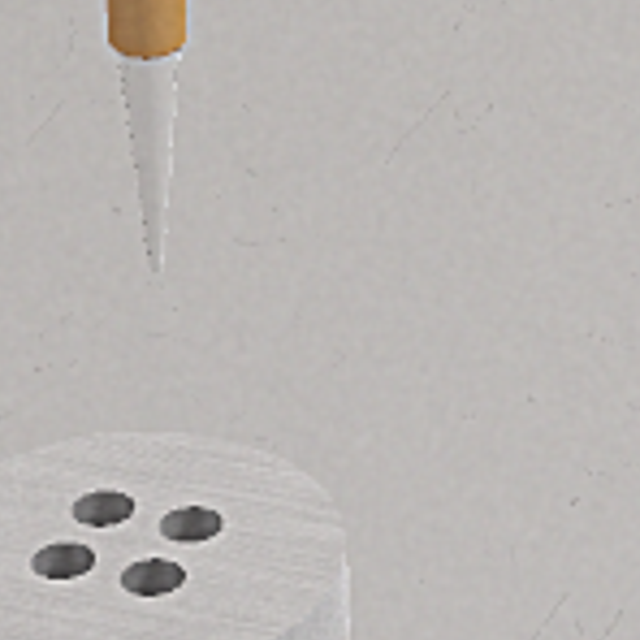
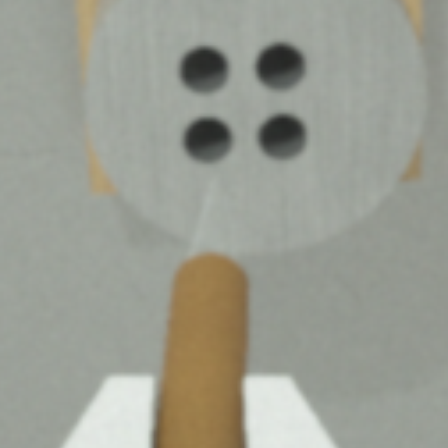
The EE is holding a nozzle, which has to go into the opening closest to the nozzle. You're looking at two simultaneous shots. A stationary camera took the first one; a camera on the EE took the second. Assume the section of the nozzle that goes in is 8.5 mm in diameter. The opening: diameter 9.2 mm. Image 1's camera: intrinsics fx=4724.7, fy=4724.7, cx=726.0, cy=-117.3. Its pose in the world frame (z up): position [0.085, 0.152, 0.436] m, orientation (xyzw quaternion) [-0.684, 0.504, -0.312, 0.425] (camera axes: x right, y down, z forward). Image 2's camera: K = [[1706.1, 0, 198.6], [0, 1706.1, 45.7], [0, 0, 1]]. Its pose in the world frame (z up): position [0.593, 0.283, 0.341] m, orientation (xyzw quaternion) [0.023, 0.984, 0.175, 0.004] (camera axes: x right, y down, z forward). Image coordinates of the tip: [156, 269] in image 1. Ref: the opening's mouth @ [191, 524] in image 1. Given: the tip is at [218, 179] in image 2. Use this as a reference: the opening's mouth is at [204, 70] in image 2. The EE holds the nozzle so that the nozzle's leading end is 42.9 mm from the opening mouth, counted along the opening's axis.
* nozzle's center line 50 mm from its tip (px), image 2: [206, 341]
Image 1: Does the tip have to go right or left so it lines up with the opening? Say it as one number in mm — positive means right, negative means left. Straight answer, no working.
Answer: +2.6
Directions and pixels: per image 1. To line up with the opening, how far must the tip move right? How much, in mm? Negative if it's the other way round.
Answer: +2.6
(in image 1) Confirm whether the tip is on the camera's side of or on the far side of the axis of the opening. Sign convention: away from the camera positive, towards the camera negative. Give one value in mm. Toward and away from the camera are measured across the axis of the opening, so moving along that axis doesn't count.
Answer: -1.0
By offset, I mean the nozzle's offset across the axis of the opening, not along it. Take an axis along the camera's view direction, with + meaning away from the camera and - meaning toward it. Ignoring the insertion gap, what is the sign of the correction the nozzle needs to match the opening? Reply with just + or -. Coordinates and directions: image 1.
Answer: +
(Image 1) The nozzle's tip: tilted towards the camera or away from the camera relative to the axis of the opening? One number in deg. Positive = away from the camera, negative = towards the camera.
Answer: -2.0
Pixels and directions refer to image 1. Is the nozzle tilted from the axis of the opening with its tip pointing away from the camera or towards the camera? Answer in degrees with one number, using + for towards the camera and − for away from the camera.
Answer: +2.0
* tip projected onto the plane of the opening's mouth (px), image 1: [173, 530]
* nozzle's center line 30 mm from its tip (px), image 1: [149, 75]
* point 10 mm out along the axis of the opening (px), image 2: [204, 90]
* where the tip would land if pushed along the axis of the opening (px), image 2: [216, 79]
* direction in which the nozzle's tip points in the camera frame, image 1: [-0.02, 0.91, 0.41]
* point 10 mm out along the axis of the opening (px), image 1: [187, 465]
